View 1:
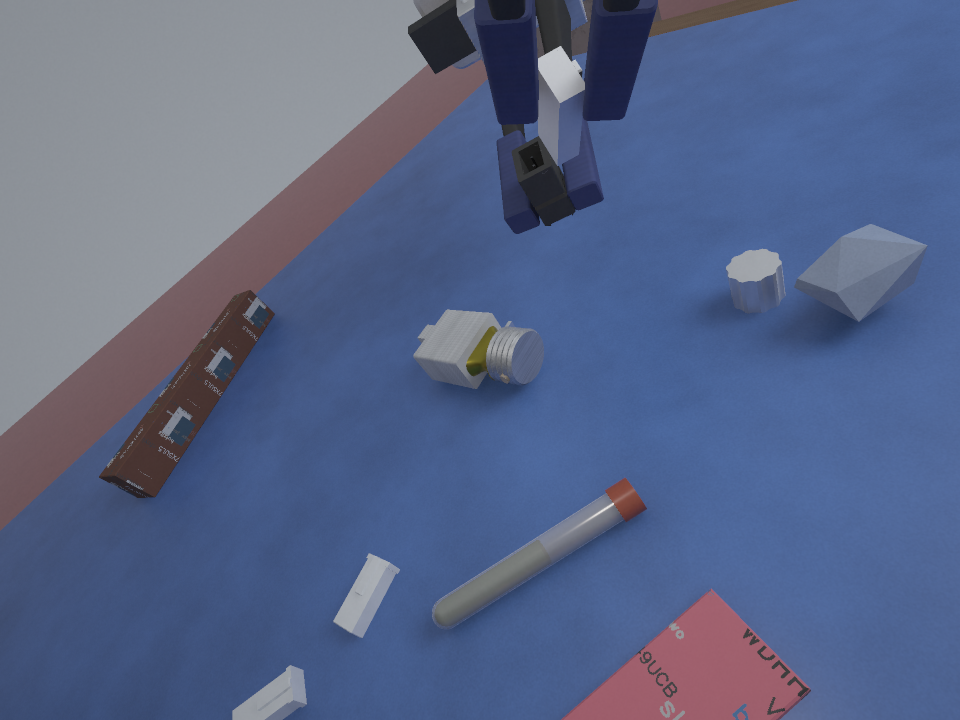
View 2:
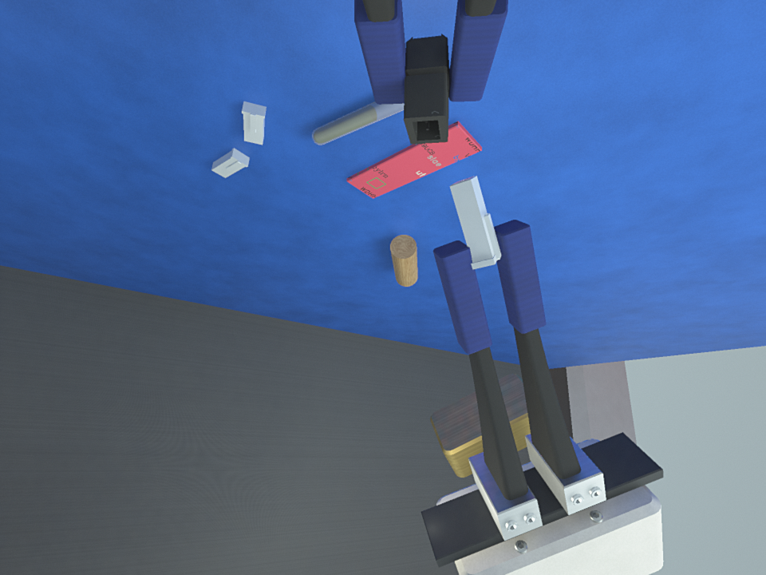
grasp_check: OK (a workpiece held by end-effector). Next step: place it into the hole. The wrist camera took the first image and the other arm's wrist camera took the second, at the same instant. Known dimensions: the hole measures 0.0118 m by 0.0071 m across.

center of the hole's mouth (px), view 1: (530, 157)
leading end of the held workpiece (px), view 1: (558, 145)
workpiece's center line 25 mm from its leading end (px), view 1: (560, 82)
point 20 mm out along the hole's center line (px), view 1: (503, 107)
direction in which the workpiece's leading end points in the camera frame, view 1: [0.14, 0.16, 0.98]
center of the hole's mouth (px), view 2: (426, 131)
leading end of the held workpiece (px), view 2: (463, 180)
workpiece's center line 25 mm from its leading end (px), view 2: (484, 254)
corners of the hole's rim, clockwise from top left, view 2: (412, 121), (438, 120), (440, 139), (416, 140)
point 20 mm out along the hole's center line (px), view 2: (425, 198)
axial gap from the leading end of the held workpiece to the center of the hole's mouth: 10 mm
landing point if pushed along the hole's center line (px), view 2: (464, 149)
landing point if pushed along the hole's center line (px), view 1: (570, 170)
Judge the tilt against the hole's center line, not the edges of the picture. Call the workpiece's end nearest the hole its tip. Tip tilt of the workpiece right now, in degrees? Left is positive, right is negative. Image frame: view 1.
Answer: +14.1°
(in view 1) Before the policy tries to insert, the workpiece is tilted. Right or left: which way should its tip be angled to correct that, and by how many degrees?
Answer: Right, 14.1 degrees
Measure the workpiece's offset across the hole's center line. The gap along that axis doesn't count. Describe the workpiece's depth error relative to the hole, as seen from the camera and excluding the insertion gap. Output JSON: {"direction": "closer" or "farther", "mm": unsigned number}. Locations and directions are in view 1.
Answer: {"direction": "closer", "mm": 15}
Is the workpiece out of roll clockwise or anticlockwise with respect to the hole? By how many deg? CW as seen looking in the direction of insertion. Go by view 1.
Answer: anticlockwise, 13.8 degrees
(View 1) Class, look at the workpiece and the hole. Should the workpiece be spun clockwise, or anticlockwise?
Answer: clockwise
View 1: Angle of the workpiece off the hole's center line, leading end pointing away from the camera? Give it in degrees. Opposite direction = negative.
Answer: 23.7
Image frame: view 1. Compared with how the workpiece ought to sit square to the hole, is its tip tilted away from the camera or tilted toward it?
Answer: Away from the camera
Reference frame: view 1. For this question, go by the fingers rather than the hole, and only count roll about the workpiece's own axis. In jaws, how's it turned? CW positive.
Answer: -30.0°
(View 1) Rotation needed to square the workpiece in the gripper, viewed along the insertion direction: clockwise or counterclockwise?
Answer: Clockwise
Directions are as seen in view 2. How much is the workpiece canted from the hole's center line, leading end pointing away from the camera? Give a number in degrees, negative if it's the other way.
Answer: -21.0
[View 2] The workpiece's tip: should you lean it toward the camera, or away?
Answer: away
